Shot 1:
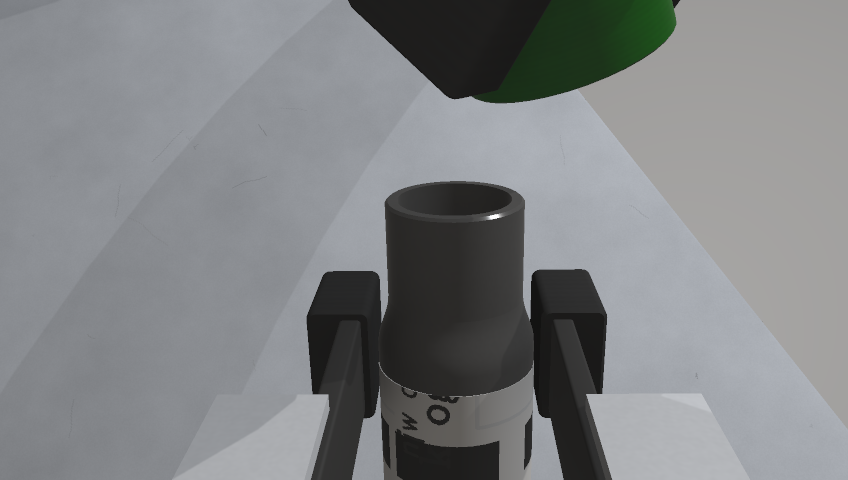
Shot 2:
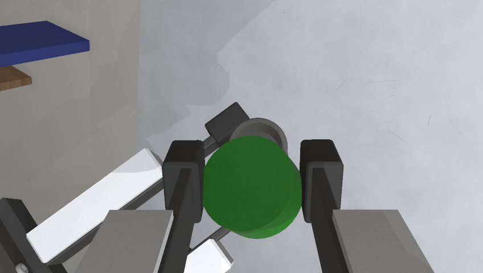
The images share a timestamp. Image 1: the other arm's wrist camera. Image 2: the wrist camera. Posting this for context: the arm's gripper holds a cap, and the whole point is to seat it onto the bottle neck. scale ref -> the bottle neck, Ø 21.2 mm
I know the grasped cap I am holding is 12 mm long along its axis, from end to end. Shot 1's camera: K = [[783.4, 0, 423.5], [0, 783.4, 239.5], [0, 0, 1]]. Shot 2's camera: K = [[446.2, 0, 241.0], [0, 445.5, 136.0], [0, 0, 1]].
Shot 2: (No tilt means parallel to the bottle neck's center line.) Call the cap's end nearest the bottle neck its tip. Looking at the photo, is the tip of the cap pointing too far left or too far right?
It's pointing too far right.
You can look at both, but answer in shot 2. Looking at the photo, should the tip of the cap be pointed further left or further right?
It should be pointed further left.
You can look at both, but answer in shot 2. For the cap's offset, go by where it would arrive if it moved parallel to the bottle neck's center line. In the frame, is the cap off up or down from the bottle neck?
down
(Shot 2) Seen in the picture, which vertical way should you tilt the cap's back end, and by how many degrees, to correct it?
Down, 10.0°
